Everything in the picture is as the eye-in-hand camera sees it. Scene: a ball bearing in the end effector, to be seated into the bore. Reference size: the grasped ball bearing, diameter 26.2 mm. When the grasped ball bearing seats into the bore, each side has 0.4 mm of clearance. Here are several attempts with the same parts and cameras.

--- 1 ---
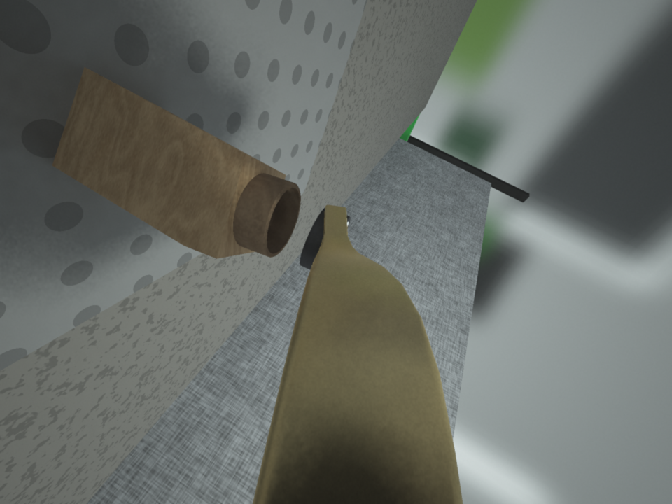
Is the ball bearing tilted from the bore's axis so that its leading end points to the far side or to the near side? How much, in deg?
Near side, 3°
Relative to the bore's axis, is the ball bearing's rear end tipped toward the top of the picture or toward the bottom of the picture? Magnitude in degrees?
Down, 5°
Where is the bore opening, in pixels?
[284, 221]
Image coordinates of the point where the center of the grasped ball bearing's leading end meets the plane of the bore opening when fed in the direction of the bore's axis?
[288, 227]
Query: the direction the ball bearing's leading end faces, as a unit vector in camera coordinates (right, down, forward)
[-0.91, -0.41, 0.09]

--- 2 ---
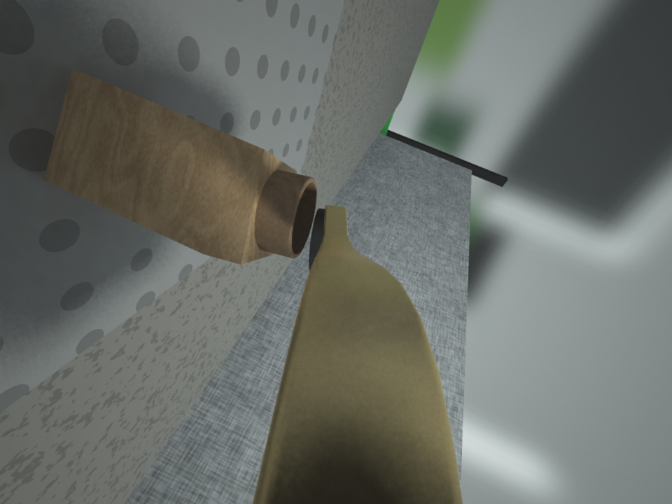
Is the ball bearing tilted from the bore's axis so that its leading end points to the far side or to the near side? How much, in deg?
Near side, 4°
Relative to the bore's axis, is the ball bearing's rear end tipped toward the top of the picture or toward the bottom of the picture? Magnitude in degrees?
Up, 7°
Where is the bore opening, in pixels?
[304, 219]
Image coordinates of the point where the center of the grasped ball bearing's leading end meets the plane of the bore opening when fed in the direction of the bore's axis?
[306, 238]
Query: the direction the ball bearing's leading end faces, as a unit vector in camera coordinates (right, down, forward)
[-0.99, -0.13, 0.05]
